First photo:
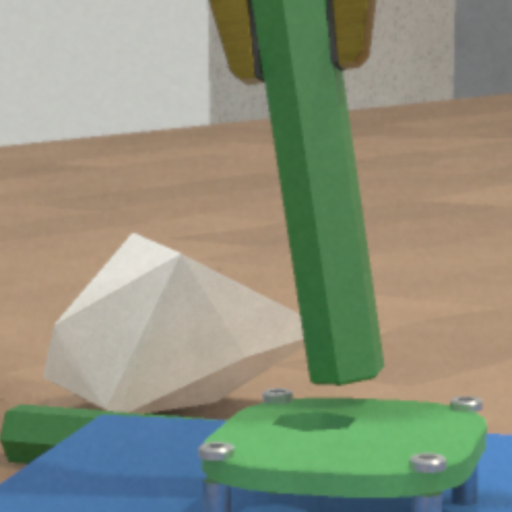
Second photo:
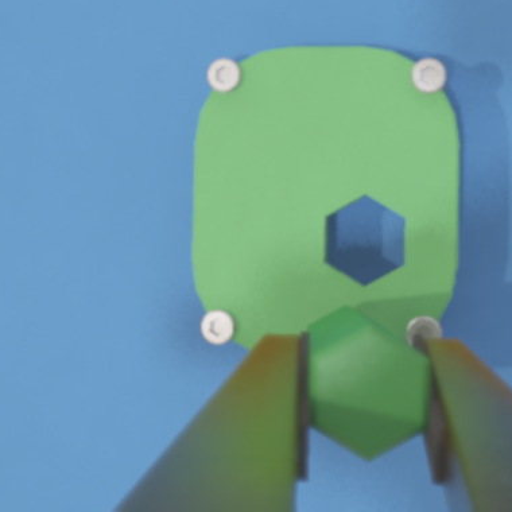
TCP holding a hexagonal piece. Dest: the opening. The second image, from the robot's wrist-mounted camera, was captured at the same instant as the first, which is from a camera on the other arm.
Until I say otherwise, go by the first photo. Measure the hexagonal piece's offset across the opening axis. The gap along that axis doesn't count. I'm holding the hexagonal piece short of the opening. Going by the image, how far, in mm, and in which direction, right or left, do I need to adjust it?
6.4 mm, left
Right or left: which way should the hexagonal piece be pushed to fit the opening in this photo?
It should be pushed to the left.
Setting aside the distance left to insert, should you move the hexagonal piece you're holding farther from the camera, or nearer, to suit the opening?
Nearer
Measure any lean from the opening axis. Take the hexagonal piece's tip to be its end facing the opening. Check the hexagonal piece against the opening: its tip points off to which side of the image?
Right
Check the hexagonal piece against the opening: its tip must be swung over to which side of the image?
Left
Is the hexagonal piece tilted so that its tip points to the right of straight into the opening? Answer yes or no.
yes
